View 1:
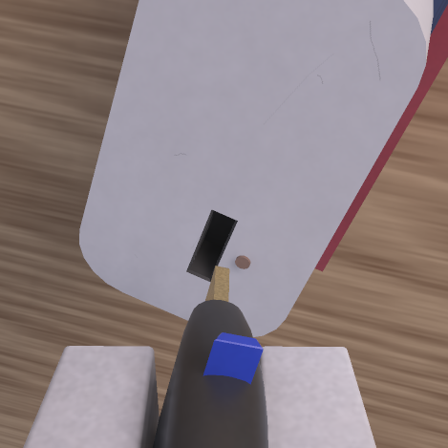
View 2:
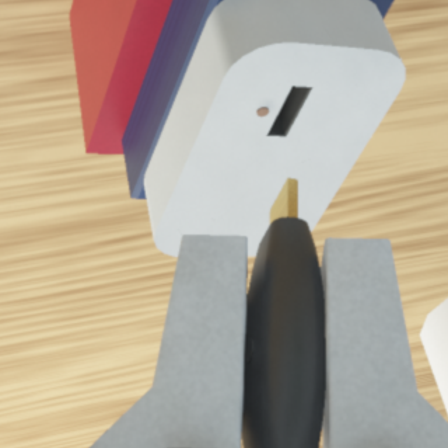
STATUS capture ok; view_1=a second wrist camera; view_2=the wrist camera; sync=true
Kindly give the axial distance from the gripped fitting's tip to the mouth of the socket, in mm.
12.6 mm
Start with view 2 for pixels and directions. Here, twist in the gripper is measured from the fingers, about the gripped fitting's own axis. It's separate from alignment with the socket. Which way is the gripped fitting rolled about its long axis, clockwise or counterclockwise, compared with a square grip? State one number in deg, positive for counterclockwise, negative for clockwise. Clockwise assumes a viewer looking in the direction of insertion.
-14.0
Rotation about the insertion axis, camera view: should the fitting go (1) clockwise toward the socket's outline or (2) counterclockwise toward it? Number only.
1
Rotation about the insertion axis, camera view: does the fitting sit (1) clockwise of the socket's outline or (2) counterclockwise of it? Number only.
2
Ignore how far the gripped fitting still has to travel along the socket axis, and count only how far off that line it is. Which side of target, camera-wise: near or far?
Far.
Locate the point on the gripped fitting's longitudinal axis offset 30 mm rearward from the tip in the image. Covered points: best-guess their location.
(281,398)
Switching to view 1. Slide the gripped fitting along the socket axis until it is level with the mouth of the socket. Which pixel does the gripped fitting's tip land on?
(240,232)
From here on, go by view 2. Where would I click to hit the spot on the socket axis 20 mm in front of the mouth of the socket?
(323,218)
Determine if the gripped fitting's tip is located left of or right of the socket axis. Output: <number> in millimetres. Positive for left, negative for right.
4.6
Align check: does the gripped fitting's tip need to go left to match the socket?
No
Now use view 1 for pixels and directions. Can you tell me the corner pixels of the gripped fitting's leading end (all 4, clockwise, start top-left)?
(215,265), (228,268), (209,329), (197,327)
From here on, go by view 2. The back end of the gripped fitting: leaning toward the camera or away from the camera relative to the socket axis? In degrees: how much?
Away, 0.5°
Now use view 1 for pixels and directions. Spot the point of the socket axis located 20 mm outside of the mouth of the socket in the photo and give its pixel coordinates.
(160,359)
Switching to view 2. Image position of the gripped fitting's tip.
(283,194)
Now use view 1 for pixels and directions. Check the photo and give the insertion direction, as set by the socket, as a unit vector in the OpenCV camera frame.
[0.24, -0.59, 0.77]
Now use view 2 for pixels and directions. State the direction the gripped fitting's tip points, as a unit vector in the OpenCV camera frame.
[0.00, -0.76, 0.65]
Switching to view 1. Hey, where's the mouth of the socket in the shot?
(211,247)
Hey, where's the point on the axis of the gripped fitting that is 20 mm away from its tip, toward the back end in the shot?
(205,438)
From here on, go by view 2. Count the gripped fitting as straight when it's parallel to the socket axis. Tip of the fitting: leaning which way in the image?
Right
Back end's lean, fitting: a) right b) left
b
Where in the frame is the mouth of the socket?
(289,112)
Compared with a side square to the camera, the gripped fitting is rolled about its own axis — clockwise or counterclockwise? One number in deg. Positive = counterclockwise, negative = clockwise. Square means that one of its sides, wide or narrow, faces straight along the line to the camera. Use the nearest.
-15.7
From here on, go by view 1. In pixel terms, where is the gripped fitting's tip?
(212,298)
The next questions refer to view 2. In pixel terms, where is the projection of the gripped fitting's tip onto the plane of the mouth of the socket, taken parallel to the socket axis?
(264,129)
